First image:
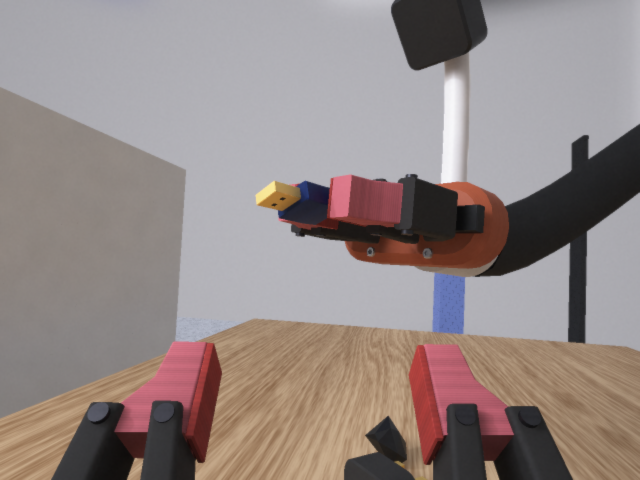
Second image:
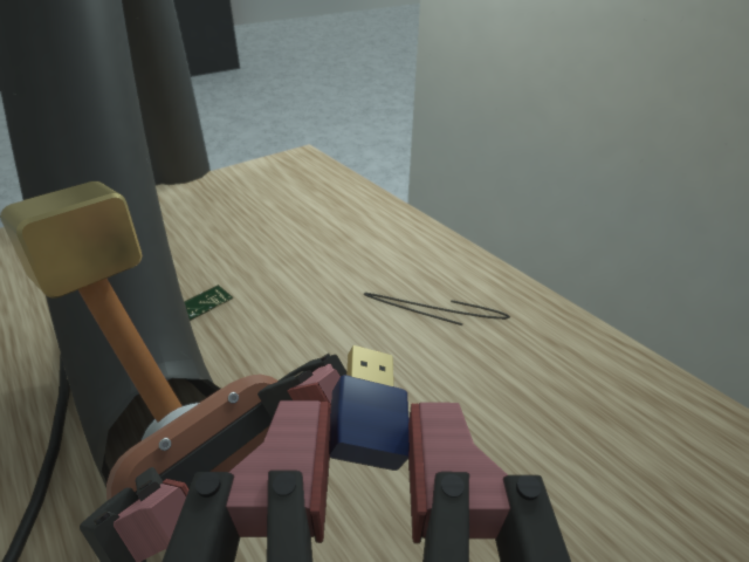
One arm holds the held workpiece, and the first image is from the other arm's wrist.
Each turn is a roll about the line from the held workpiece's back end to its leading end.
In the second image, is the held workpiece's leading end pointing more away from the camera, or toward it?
Away
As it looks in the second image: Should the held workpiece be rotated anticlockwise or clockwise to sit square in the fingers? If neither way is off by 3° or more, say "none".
Anticlockwise
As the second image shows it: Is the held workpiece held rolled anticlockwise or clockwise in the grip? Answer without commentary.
Clockwise
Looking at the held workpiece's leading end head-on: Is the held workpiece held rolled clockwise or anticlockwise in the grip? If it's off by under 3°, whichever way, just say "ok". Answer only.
Anticlockwise
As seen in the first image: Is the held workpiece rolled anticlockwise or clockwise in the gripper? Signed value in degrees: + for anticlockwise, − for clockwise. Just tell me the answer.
+21
